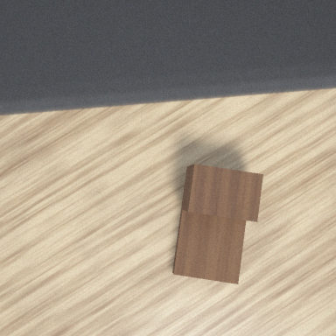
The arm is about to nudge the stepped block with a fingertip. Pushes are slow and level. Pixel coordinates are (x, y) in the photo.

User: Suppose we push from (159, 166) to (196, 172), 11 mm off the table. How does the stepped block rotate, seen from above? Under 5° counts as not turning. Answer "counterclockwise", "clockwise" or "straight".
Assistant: clockwise
